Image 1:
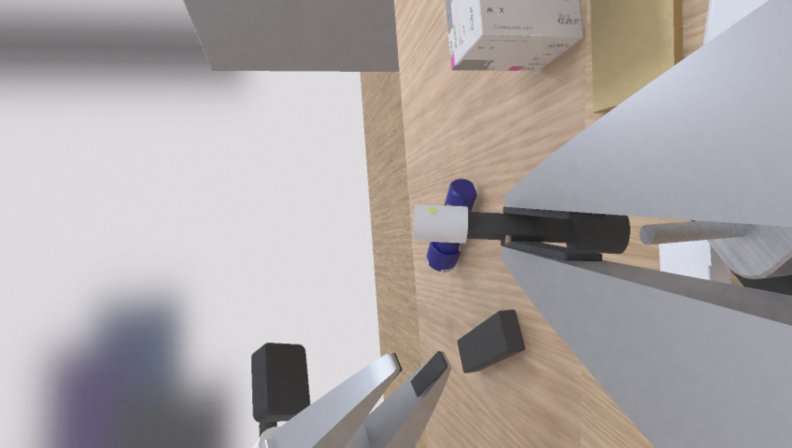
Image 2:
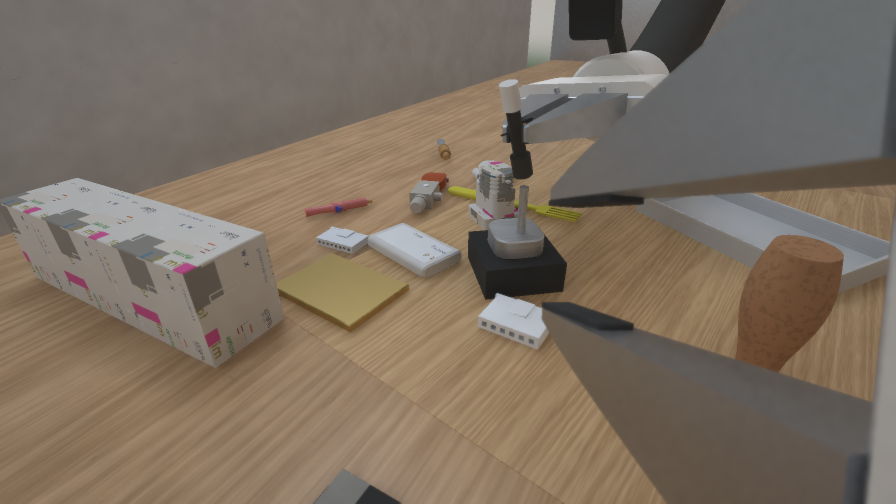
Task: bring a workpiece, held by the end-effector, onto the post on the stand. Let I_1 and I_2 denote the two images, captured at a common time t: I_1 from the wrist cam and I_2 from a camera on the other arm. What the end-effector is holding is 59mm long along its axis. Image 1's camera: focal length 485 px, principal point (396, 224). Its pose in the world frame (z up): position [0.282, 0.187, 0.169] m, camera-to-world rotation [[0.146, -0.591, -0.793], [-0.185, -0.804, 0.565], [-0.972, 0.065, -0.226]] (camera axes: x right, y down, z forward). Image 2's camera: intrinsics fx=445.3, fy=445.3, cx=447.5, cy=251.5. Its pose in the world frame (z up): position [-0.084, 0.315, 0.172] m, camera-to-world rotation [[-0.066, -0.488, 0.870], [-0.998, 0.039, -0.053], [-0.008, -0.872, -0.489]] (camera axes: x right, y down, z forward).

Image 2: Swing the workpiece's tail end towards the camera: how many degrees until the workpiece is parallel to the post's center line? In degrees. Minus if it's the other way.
-12
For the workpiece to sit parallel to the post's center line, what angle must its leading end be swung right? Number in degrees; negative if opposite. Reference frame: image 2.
-12
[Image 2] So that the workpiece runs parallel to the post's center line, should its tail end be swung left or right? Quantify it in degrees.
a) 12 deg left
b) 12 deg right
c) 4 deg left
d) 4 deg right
b
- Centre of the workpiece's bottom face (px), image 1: (621, 231)
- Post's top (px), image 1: (646, 234)
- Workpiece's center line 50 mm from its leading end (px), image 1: (443, 223)
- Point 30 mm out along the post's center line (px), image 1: (552, 242)
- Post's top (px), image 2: (524, 186)
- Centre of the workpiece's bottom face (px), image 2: (523, 174)
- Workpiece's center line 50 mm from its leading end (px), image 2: (510, 98)
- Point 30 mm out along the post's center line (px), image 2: (528, 140)
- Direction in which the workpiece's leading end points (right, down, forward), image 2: [0.24, 0.75, 0.61]
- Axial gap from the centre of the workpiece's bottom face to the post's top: 8.1 mm
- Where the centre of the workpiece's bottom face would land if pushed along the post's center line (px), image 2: (522, 186)
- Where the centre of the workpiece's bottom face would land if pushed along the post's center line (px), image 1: (645, 230)
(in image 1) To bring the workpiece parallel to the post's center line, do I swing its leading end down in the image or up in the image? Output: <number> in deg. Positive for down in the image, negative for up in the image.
-7
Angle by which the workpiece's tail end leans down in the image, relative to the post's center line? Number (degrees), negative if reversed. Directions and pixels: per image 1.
-7
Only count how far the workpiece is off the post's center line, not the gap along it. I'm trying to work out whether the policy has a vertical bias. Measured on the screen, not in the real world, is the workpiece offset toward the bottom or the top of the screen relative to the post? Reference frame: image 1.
Top
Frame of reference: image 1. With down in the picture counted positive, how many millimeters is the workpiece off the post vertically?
-1.4 mm
